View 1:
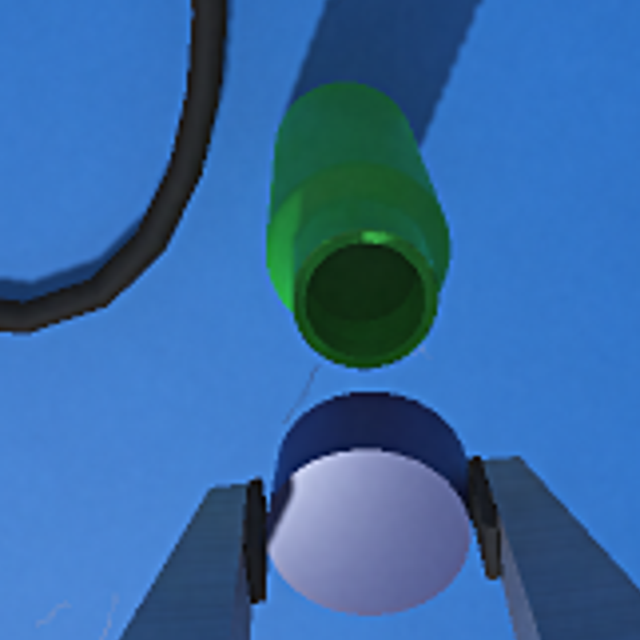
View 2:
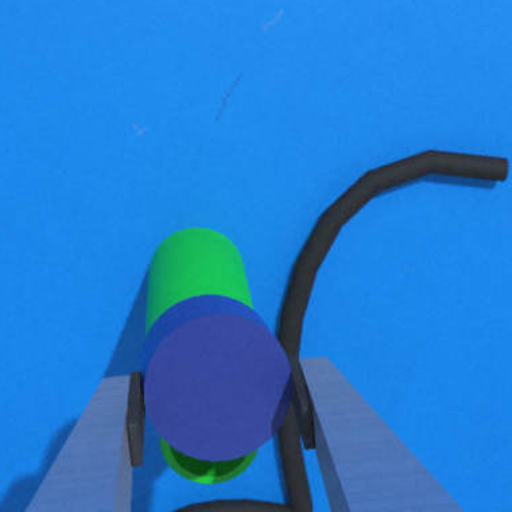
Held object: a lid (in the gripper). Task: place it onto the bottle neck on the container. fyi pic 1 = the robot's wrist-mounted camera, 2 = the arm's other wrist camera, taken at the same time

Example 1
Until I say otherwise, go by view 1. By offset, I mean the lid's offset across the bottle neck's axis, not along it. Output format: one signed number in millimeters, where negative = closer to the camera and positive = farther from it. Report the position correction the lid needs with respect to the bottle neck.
-18.2
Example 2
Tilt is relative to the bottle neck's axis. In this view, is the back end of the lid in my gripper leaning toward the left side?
Yes
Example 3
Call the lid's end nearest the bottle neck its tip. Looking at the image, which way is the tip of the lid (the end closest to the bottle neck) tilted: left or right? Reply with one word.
right
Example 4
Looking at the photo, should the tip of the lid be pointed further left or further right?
It should be pointed further left.
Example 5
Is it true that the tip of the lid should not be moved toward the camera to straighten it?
Yes
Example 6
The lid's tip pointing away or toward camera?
toward
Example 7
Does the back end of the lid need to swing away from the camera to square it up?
No
